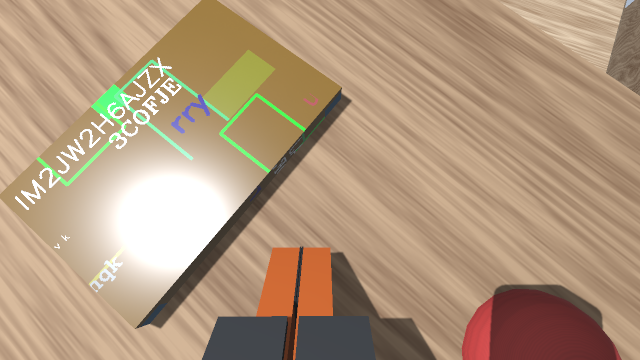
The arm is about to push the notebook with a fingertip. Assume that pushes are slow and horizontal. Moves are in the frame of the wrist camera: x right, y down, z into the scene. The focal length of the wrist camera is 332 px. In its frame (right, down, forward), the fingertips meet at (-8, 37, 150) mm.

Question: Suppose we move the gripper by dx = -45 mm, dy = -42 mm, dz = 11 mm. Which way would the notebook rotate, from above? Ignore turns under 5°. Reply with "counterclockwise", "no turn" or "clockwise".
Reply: no turn

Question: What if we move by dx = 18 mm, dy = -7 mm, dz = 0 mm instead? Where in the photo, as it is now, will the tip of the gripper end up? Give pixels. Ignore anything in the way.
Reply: (343, 248)

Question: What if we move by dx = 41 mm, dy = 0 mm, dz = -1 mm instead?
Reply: (393, 263)
